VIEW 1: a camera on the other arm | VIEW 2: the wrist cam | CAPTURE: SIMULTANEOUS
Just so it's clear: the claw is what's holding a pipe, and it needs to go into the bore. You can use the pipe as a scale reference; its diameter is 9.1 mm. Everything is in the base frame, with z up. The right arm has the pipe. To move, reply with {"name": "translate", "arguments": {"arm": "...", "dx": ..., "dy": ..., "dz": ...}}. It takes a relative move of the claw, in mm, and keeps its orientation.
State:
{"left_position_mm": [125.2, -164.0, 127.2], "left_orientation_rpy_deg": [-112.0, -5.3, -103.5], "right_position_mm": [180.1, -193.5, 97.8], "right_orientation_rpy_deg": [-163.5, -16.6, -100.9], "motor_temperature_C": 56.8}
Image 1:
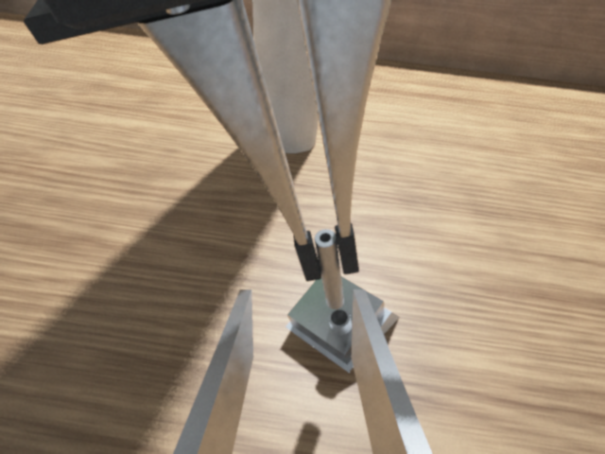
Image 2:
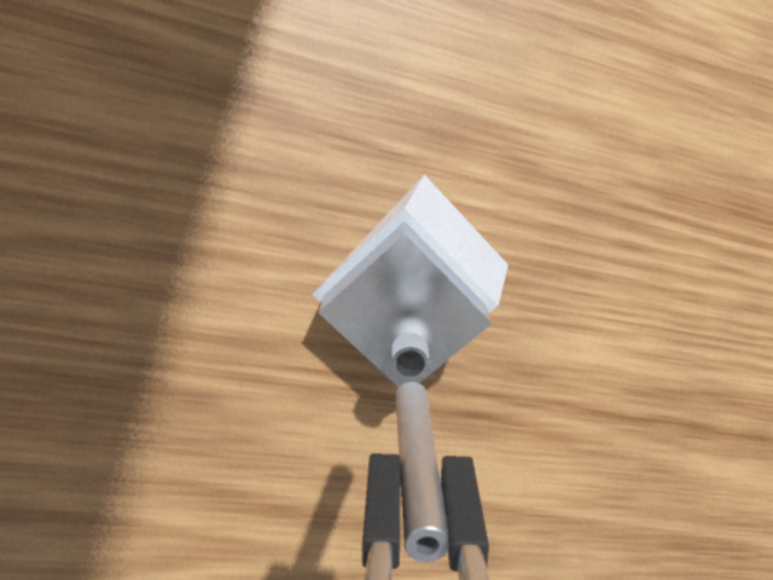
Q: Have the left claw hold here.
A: {"name": "translate", "arguments": {"arm": "left", "dx": 0.0, "dy": 0.0, "dz": 0.0}}
